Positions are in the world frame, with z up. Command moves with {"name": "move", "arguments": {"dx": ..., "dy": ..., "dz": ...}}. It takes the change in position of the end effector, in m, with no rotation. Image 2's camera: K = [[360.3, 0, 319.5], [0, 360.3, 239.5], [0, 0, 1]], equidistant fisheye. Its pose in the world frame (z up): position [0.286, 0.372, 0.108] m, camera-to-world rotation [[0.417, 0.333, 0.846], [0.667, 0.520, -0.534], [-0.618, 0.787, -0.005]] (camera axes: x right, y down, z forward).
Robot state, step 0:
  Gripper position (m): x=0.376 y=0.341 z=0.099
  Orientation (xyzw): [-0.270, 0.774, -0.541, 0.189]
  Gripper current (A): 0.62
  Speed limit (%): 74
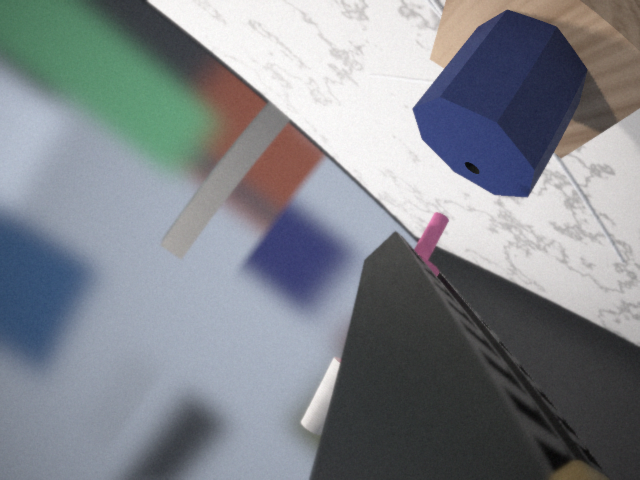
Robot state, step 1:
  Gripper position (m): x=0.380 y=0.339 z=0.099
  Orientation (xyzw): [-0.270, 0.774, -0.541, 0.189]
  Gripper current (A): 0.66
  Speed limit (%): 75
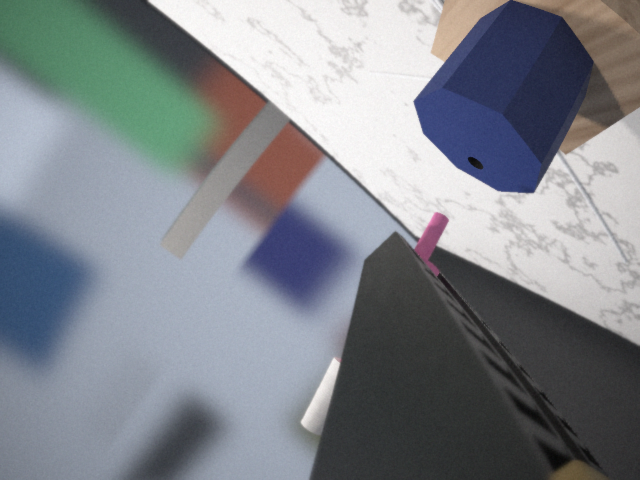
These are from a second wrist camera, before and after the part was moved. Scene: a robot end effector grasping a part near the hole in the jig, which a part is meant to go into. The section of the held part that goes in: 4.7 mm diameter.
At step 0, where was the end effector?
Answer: x=0.376 y=0.341 z=0.099

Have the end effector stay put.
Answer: {"name": "move", "arguments": {"dx": 0.000, "dy": 0.000, "dz": 0.000}}
